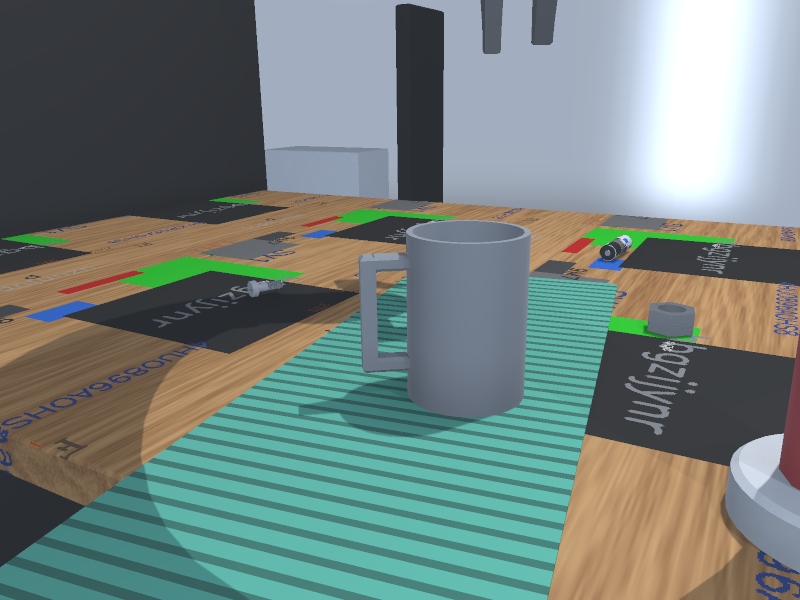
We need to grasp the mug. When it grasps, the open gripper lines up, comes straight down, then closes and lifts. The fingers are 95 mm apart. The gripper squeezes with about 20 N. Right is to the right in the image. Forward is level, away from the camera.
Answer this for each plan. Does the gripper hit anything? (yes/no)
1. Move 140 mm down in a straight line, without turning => no
